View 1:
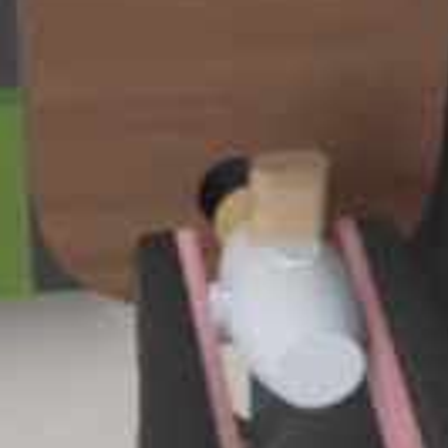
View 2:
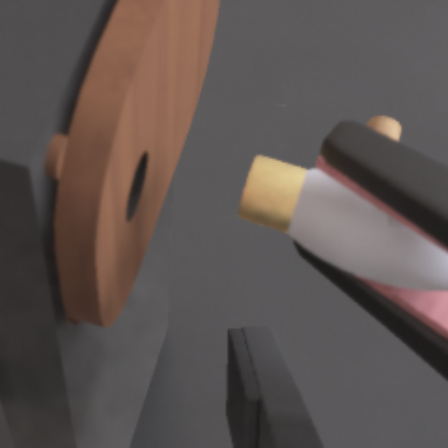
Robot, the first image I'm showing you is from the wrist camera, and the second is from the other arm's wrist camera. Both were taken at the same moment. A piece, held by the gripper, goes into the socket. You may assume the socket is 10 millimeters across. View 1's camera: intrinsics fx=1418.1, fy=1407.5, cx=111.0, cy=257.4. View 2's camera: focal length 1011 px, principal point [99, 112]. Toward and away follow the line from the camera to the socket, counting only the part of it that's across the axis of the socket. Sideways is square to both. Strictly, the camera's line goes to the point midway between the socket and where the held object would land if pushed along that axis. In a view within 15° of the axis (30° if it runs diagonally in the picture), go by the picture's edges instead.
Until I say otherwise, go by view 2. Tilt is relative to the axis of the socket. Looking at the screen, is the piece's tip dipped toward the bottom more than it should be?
No
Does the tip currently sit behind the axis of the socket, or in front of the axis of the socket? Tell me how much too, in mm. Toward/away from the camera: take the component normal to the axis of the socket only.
Behind, 1.2 mm
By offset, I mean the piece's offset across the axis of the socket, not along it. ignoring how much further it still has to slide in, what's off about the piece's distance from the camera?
it's too far
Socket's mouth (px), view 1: [237, 193]
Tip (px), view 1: [252, 217]
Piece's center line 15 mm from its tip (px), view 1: [283, 288]
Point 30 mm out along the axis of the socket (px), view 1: [289, 319]
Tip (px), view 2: [247, 185]
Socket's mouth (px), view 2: [137, 186]
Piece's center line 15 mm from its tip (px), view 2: [358, 220]
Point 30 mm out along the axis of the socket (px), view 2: [360, 246]
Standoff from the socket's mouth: 14.1 mm
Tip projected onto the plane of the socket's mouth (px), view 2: [145, 159]
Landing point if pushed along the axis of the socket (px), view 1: [230, 165]
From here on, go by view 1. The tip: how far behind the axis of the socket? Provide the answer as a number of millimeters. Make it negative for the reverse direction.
-4.0
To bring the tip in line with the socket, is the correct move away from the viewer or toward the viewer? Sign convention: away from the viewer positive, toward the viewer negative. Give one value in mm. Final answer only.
4.0
